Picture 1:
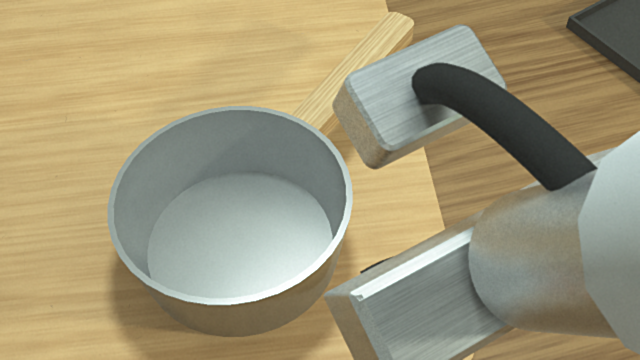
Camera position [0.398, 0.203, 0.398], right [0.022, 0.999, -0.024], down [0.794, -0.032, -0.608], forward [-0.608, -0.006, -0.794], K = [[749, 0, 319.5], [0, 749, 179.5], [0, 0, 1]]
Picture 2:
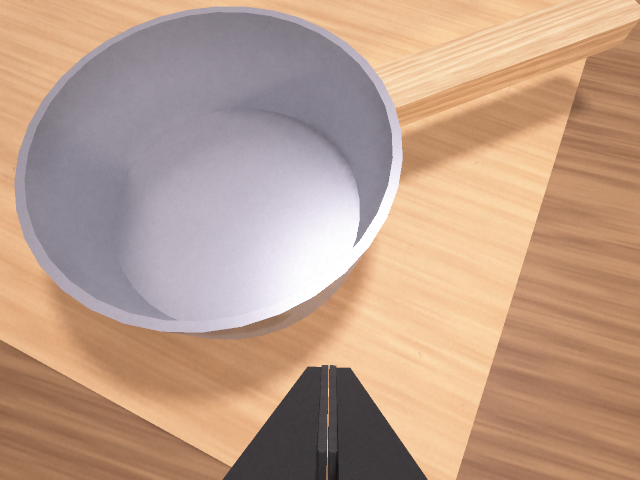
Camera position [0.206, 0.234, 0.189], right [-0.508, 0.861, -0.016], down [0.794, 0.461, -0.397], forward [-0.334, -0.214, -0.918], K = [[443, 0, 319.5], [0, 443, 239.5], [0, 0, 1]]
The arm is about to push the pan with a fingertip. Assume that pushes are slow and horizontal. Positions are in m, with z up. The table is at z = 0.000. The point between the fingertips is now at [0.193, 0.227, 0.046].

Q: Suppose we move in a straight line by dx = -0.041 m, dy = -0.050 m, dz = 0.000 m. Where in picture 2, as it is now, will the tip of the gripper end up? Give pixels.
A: [267, 205]

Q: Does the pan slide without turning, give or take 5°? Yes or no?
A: Yes
